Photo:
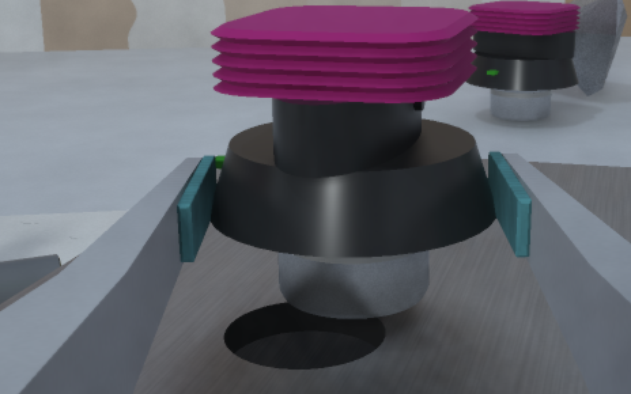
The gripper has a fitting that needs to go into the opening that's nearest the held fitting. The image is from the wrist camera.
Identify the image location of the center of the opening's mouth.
x=305, y=332

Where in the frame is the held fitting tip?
x=354, y=289

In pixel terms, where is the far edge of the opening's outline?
x=306, y=300

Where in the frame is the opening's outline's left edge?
x=224, y=334

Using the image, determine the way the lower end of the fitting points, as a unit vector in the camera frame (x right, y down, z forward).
[0.01, 0.96, 0.29]

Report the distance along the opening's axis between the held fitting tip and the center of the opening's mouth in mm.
2.5 mm

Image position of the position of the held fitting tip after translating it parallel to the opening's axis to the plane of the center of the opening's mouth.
x=354, y=303

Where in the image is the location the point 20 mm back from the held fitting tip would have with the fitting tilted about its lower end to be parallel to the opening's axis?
x=352, y=179

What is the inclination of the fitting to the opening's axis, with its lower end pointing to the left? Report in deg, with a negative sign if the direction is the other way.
0

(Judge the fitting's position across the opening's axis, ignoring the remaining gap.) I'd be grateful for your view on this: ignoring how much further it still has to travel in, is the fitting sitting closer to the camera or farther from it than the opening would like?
farther

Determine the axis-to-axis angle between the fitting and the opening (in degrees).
0°
